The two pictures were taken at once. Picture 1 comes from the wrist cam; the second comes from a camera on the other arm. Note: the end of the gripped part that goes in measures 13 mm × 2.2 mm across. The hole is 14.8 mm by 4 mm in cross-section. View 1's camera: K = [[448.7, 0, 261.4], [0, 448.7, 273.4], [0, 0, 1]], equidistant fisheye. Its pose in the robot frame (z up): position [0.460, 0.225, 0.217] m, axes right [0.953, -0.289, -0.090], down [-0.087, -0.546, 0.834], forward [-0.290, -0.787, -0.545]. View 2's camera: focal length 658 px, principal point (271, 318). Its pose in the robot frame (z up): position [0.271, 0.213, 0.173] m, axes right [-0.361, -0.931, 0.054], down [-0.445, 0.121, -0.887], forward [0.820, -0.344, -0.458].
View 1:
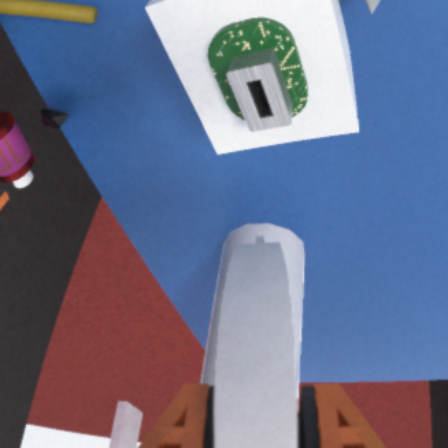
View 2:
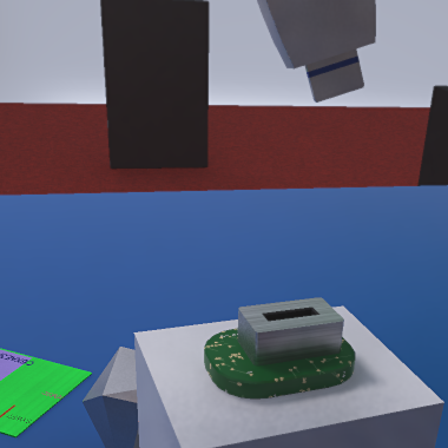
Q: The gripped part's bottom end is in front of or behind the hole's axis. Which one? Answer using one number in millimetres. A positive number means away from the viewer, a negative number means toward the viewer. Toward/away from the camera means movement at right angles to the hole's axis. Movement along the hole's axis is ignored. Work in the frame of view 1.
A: 8.2
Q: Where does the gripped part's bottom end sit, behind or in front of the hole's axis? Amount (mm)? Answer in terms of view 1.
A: 8.2 mm behind
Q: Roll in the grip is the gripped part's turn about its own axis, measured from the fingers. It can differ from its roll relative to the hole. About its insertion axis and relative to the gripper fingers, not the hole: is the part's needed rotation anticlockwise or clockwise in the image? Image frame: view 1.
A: clockwise
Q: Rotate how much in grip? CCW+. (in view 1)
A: -5°
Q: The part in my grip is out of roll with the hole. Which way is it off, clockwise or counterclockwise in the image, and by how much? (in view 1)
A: Clockwise, by 11°.
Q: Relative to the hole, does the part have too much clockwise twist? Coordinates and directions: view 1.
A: Yes.
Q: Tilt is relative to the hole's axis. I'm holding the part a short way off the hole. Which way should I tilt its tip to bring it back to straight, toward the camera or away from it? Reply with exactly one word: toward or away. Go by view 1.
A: toward
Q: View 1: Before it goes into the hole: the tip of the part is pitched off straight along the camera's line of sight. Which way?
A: Away from the lens
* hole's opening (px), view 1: (260, 99)
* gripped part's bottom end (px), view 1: (261, 255)
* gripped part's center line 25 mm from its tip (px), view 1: (261, 319)
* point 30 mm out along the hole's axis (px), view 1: (250, 156)
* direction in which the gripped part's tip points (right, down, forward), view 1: [0.00, -0.61, 0.79]
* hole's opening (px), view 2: (290, 313)
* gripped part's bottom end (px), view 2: (339, 94)
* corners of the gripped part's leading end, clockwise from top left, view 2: (315, 102), (361, 87), (363, 87), (317, 102)
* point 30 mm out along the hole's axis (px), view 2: (298, 212)
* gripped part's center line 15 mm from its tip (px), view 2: (324, 32)
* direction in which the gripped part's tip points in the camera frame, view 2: [0.28, 0.88, 0.39]
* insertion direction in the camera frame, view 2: [-0.05, 0.89, 0.46]
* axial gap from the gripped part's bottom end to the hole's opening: 59.2 mm
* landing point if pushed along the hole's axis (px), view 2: (318, 305)
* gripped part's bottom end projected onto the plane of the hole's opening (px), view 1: (276, 120)
